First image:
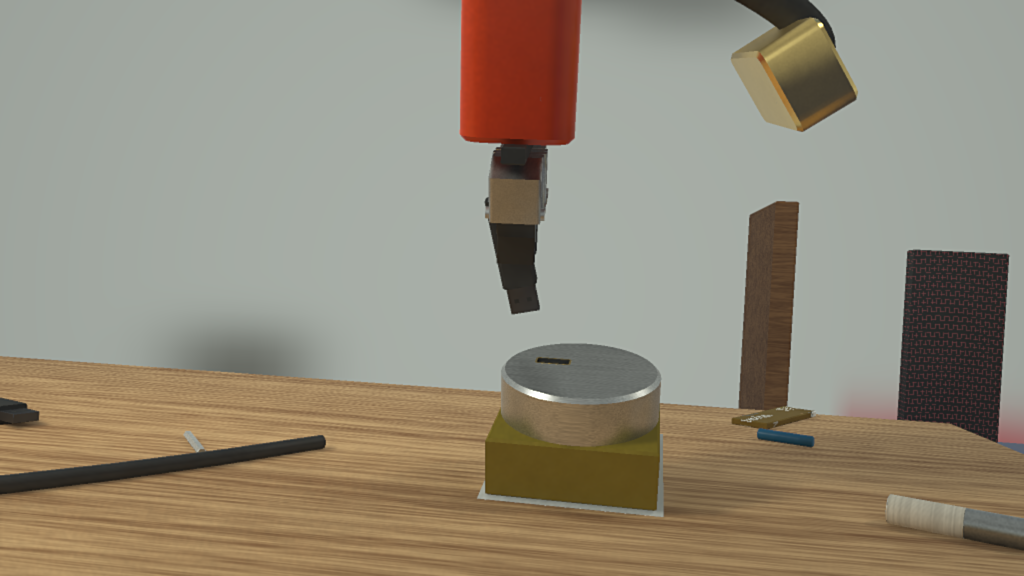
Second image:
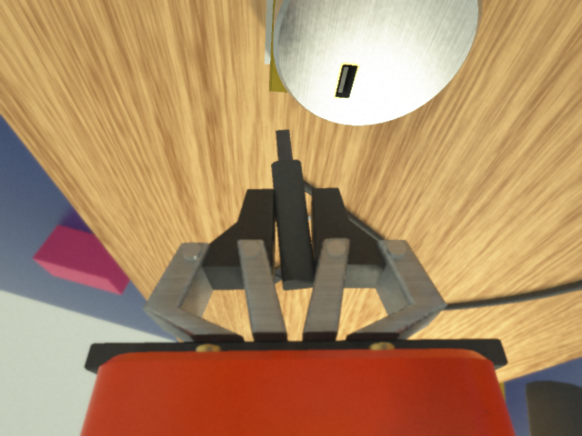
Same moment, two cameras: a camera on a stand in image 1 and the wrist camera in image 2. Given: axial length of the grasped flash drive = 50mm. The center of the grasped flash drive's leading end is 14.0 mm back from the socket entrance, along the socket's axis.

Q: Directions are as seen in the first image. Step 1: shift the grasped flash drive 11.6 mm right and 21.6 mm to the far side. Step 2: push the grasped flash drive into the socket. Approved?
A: No. That move goes the wrong way. Swing the grasped flash drive's back end 11° right and 5° to the far side, pivoting on its tip. Roll it 6° clockwise, as seen from its back end. Move the grasped flash drive 11.6 mm right and 21.6 mm to the near side. Then slide it straight in.
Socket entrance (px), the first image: (553, 361)
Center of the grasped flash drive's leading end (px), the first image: (525, 310)
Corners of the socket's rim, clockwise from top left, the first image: (538, 357), (570, 359), (568, 364), (536, 362)
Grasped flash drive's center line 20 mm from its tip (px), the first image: (516, 266)
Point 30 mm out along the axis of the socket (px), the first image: (555, 288)
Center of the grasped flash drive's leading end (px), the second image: (282, 140)
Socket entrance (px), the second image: (346, 82)
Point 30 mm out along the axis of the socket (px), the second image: (355, 147)
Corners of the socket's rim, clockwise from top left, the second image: (342, 63), (358, 65), (349, 98), (334, 97)
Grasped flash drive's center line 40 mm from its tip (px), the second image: (295, 253)
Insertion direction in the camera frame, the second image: [-0.01, -0.83, 0.55]
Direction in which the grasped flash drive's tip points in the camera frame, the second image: [-0.10, -0.92, 0.37]
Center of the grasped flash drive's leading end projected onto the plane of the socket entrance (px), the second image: (283, 112)
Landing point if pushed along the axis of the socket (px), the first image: (525, 342)
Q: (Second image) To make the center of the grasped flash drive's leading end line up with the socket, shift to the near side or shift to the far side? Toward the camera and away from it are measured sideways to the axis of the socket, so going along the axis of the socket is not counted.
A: Near side
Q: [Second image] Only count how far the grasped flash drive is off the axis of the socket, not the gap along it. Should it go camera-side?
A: Yes.
